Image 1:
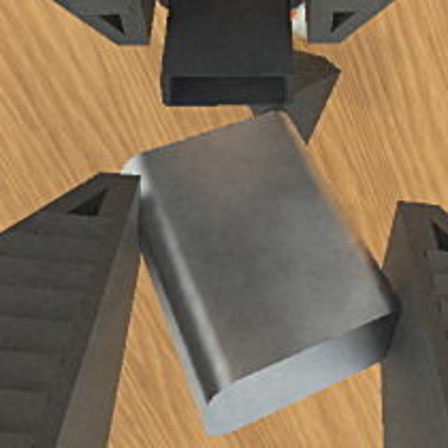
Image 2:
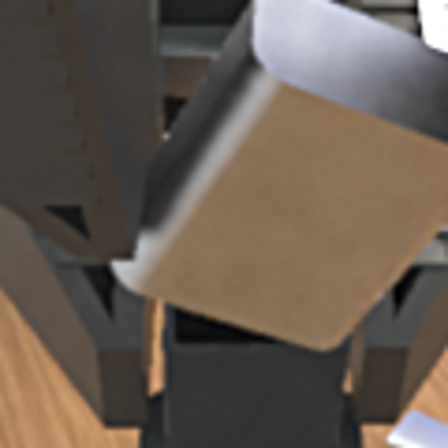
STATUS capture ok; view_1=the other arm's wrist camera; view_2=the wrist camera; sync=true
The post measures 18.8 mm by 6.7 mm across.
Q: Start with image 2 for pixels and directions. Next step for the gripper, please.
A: Swing the held piece's tail end 24.0 deg to the left, pivoting on its leading end. Turn it 3.9 deg anticlockwise, as seen from its tail end. Shift the held piece 2.5 mm to the right and 1.8 mm further from the camera. Then push it straight on.
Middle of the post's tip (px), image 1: [227, 90]
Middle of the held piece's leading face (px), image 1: [207, 158]
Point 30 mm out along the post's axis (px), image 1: [221, 300]
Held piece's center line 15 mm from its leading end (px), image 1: [253, 254]
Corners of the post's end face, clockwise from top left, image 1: [158, 75], [295, 73], [294, 105], [162, 106]
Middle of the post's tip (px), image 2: [256, 319]
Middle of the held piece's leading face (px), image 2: [232, 274]
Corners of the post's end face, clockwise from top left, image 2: [163, 292], [348, 291], [352, 347], [160, 348]
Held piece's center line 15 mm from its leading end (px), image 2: [304, 179]
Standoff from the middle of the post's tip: 10.0 mm
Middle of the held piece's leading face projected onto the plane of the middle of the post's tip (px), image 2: [230, 334]
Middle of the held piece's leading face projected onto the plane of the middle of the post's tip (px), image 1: [210, 98]

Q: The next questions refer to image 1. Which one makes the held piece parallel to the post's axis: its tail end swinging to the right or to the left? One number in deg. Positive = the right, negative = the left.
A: -23.9

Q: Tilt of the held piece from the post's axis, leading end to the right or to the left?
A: Left
